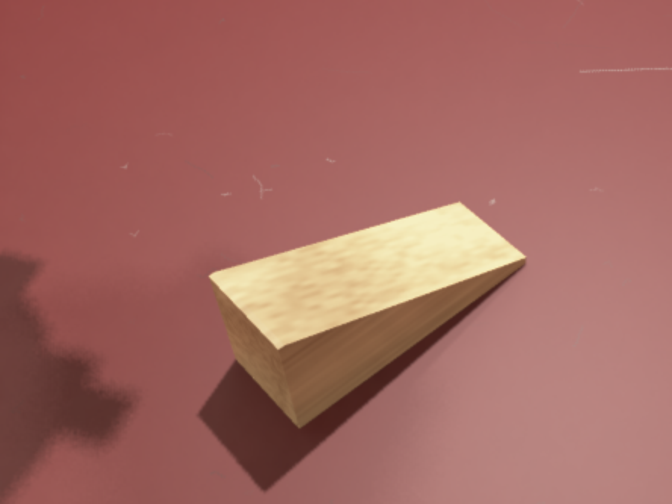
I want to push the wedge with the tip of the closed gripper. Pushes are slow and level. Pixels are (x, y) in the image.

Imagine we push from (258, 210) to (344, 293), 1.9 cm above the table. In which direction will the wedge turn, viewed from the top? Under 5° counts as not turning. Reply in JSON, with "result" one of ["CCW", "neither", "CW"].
{"result": "neither"}
